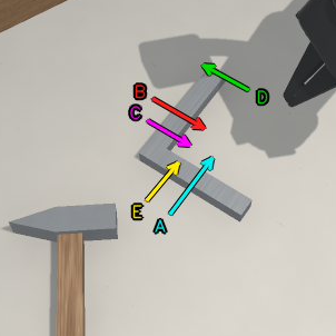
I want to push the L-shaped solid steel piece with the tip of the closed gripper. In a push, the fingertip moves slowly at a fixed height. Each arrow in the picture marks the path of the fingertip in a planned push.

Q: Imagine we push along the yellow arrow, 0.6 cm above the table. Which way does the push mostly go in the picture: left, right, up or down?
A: up

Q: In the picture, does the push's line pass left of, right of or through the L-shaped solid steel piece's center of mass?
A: Through it

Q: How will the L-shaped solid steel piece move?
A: It slides along with almost no turn.
